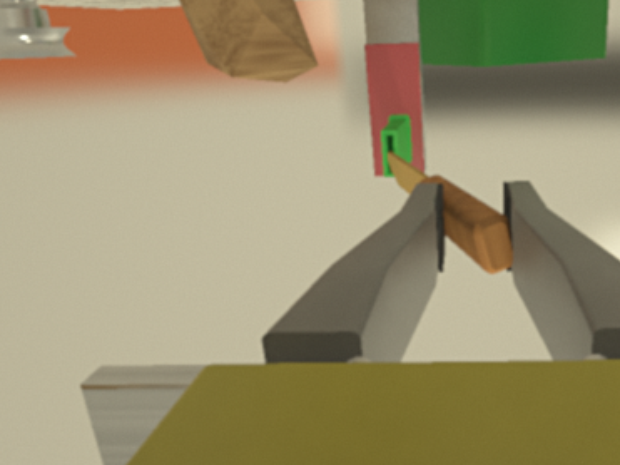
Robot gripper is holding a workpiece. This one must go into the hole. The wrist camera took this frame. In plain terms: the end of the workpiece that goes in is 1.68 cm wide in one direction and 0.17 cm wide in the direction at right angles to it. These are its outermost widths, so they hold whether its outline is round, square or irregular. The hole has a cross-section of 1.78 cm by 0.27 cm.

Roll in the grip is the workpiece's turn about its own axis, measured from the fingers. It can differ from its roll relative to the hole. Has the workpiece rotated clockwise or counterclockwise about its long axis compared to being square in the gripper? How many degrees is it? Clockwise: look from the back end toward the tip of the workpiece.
Counterclockwise, 14°
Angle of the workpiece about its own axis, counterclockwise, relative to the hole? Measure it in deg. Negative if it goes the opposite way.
14
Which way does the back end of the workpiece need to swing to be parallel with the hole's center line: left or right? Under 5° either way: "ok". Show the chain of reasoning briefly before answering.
Tip at (390, 165)
50 mm back along its center line: (422, 189)
If it were straight, that would be at (373, 193)
The difference has a component of 47.5 px right
At about 2.49 px/mm, that's 47.5 / 2.49 = 19.1 mm
Its back end leans asin(19.1 / 50) = 22° that way, so its tip points left
=> Left
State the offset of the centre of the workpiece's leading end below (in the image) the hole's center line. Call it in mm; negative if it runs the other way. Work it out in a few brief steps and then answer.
Tip at (390, 165), hole at (390, 154)
Gap along the axis ≈ 1.8 mm
Pushed straight in, it lands at (391, 164)
Its miss has a component of 10.4 px down in the image
Scale that way ≈ 2.03 px/mm
Offset = 10.4 / 2.03 = 5.1 mm
=> 5.1
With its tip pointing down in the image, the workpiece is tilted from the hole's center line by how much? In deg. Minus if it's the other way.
1
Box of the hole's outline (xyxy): [386, 135, 394, 172]
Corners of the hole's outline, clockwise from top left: (386, 136), (392, 135), (394, 172), (388, 172)
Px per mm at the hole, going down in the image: 2.0
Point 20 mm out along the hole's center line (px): (384, 163)
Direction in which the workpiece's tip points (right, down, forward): [-0.36, -0.28, 0.89]
